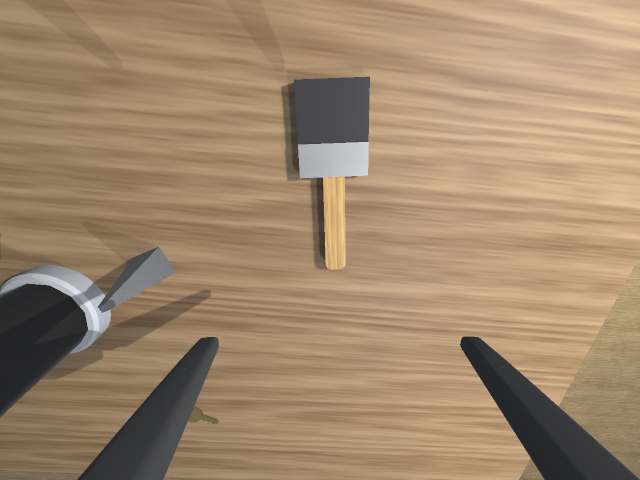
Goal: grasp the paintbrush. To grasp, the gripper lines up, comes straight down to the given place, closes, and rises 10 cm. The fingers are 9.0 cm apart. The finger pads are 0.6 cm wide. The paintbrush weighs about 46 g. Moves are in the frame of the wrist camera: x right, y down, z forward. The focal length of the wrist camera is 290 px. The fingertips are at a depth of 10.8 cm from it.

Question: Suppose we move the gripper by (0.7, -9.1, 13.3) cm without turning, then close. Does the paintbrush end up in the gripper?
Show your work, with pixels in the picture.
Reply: Open fingertips: (283, 176) and (391, 177)
Their height above the table: 0.8 cm
Way in: clear.
The fingers overlap it by 0.5 cm from their tips.
Width at the pads: 5.4 cm
Once gripped, the pads press on it about 10° from head-on.
Weight: about 46 g
Center of mass: (333, 164), 0.9 cm horizontally from the middle of where it's gripped
The pads can hold that.
Answer: Yes
